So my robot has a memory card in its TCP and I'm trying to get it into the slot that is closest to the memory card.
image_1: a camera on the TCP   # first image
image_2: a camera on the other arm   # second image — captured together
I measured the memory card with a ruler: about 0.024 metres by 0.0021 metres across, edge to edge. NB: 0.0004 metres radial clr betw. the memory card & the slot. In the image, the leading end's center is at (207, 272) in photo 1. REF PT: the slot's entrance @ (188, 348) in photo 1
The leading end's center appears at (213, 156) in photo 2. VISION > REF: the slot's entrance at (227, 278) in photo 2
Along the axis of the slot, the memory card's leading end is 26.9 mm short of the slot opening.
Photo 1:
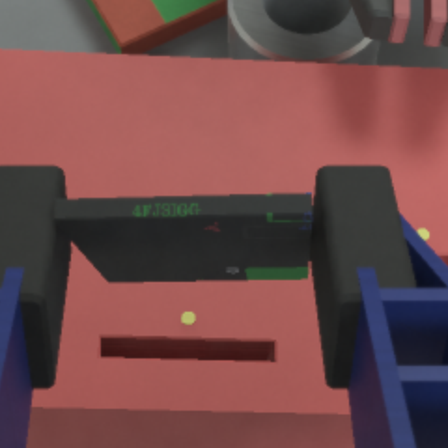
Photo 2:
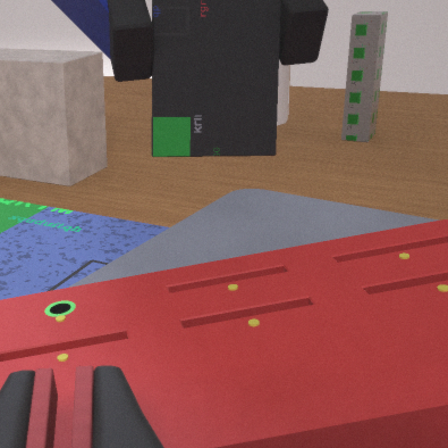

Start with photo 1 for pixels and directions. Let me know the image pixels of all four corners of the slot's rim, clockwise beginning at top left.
(100, 336), (274, 341), (275, 361), (100, 356)
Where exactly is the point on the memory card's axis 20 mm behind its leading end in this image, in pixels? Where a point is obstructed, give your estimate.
(192, 235)
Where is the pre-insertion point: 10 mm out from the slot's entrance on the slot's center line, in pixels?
(193, 324)
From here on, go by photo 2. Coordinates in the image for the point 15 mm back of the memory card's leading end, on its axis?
(214, 77)
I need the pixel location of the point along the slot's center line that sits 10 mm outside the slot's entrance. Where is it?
(222, 234)
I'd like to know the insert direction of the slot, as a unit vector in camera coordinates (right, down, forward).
[0.16, 0.92, 0.37]
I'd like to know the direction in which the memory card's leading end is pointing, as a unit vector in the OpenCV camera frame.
[0.01, 0.99, 0.15]
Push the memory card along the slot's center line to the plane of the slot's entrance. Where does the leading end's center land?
(226, 279)
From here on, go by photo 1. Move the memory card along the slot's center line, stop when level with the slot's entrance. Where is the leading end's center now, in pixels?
(190, 347)
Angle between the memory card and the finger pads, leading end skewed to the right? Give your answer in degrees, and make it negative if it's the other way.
5.2
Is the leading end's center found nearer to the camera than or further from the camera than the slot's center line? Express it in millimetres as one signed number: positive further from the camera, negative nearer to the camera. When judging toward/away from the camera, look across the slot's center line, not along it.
0
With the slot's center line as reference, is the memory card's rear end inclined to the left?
Yes
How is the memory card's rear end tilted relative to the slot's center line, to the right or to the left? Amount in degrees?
6.7° left
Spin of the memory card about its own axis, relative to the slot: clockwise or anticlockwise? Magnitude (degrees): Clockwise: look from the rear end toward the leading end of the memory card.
0.0°
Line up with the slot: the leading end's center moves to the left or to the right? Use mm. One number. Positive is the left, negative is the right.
0
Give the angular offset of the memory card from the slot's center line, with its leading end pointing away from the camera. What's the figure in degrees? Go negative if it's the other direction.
14.0
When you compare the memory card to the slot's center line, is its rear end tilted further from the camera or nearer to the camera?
Nearer
